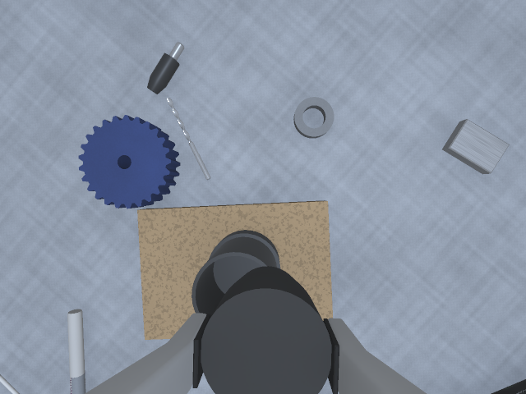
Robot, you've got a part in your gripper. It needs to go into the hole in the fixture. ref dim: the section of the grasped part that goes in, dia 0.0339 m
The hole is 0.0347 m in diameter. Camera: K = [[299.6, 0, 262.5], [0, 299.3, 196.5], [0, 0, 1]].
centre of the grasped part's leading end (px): (267, 299)
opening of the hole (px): (235, 295)
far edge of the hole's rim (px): (228, 334)
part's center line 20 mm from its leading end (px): (266, 320)
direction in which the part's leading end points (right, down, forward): [0.03, -0.02, 1.00]
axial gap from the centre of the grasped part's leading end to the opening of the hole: 7 mm
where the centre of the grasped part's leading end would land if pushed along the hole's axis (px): (267, 293)
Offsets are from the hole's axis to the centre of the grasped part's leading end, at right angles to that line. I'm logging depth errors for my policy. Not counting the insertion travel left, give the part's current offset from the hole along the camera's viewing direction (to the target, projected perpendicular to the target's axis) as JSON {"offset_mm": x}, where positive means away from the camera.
{"offset_mm": -4}
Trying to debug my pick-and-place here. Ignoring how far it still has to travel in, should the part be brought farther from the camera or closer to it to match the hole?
Farther
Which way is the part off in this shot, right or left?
It's off to the right.
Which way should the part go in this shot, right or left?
It should go left.
